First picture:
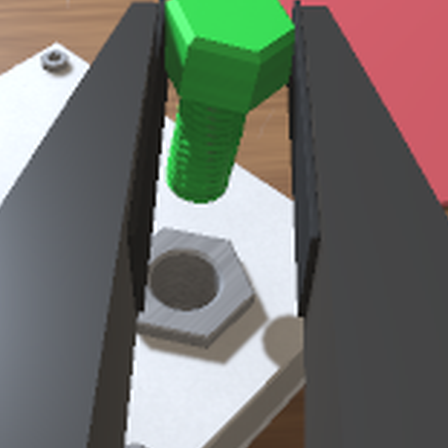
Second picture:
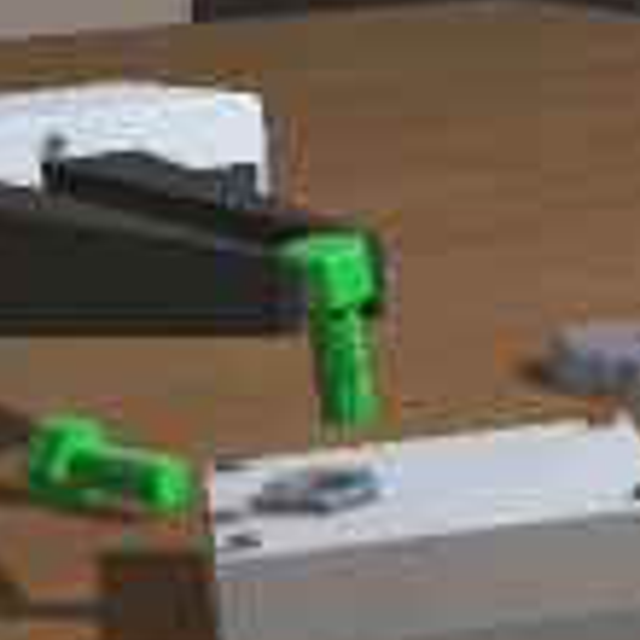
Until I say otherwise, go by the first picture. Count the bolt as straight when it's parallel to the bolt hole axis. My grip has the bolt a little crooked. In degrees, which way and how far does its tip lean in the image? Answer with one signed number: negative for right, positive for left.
5°
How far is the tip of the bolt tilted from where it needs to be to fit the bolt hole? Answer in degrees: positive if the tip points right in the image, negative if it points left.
-5°
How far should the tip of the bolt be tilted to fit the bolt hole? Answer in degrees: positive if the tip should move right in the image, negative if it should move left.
+5°
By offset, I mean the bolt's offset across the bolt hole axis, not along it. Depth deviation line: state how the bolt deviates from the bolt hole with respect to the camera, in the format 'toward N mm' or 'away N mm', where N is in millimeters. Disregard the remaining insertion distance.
away 8.9 mm
